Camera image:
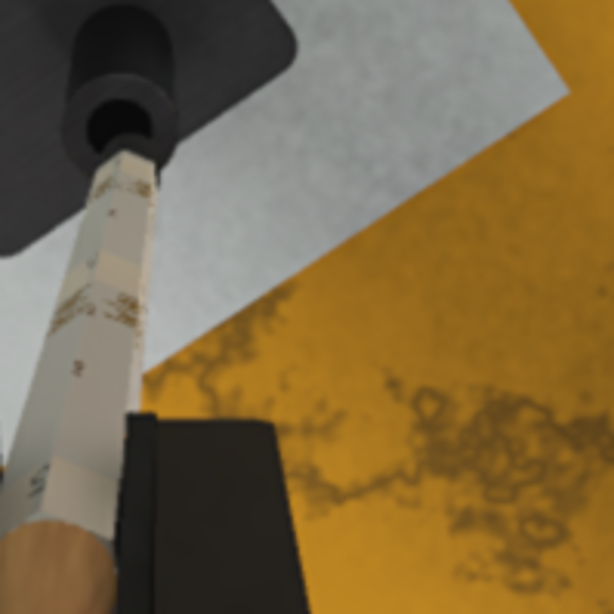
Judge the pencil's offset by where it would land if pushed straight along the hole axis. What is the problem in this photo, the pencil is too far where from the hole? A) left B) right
B
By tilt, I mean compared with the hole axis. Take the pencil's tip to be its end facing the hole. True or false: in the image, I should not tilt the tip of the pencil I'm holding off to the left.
False
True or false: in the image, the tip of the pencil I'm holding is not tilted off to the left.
True
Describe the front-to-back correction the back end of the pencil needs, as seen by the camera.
Leaning away from the camera
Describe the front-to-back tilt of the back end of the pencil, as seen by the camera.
Leaning toward the camera
